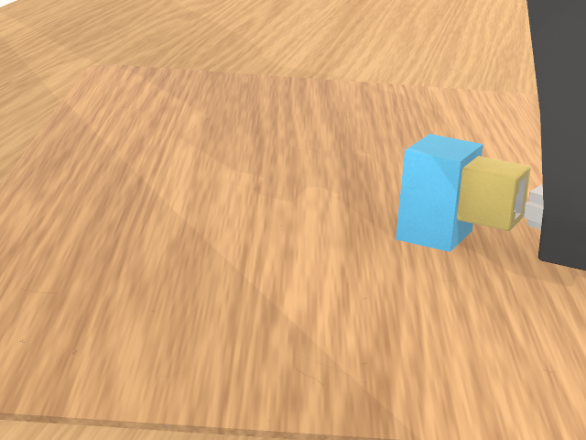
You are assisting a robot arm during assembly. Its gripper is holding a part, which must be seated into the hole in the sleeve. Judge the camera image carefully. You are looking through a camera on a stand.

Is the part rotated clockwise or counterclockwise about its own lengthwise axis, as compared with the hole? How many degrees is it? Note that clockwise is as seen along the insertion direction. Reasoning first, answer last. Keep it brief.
Across its tip, its midline runs from (532, 221) to (534, 187)
Matched to the hole, that would run from (530, 222) to (536, 187)
So it's rolled about 8° counterclockwise
=> counterclockwise, 8°

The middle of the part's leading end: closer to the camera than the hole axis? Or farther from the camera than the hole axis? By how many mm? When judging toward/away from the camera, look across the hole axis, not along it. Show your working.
Tip at (533, 204), hole at (520, 198)
Gap along the axis ≈ 4.4 mm
Pushed straight in, it lands at (519, 201)
Its miss has a component of 0.2 px farther from the camera
Scale that way ≈ 0.73 px/mm
Offset = 0.2 / 0.73 = 0.3 mm
=> farther, 0.3 mm

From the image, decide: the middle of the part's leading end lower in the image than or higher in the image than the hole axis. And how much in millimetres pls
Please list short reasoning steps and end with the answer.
Tip at (533, 204), hole at (520, 198)
Gap along the axis ≈ 4.4 mm
Pushed straight in, it lands at (519, 201)
Its miss has a component of 3.5 px down in the image
Scale that way ≈ 3.21 px/mm
Offset = 3.5 / 3.21 = 1.1 mm
=> lower, 1.1 mm

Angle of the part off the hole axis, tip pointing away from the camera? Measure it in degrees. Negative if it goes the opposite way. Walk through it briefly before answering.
Tip at (533, 204)
10 mm back along its center line: (561, 213)
If it were straight, that would be at (565, 211)
The difference has a component of 1.6 px closer to the camera
At about 0.64 px/mm, that's 1.6 / 0.64 = 2.5 mm
Its tail end leans asin(2.5 / 10) = 14° that way, so its tip points farther from the camera
=> 14

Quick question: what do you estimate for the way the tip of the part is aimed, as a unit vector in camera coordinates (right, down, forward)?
[-0.75, -0.28, 0.60]

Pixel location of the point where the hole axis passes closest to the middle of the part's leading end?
(534, 201)

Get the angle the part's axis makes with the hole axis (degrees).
16°
